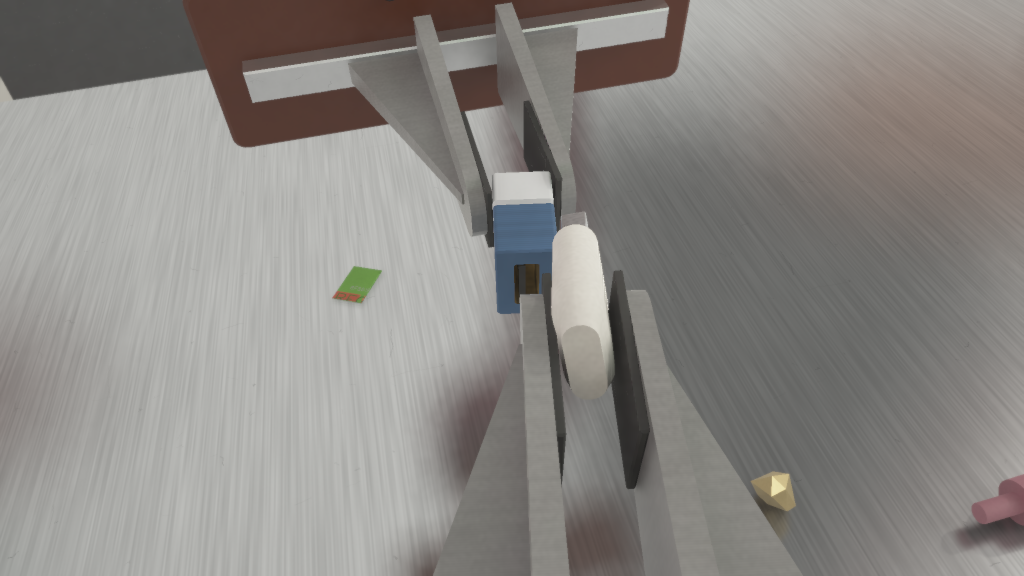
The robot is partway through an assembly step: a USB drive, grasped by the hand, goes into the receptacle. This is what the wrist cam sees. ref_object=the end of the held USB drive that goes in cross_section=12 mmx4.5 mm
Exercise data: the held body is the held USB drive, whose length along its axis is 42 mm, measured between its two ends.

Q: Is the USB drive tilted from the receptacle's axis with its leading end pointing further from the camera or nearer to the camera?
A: further

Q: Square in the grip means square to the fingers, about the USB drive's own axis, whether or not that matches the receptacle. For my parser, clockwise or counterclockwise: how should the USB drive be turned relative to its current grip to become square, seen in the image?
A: clockwise

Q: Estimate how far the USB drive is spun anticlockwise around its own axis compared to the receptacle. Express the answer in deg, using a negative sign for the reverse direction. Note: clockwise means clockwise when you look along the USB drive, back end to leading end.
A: 11

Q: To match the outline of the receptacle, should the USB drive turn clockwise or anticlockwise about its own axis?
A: clockwise

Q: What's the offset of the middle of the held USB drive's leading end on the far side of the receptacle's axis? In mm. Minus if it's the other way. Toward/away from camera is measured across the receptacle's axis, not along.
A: -15.7

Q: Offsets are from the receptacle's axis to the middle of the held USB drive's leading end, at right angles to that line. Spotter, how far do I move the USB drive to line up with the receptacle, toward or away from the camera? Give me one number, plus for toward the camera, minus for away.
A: -15.7 mm

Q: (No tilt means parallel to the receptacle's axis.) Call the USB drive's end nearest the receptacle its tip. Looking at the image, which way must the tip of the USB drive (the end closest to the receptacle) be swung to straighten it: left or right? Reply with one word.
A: left

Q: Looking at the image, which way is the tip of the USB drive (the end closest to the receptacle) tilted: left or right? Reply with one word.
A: right
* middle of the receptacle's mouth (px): [526, 284]
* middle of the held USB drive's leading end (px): [578, 242]
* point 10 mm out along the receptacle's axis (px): [529, 323]
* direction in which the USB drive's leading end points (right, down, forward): [0.06, -0.44, 0.89]
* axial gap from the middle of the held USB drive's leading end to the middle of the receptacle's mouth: 4.3 mm
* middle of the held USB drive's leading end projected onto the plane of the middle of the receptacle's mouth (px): [576, 225]
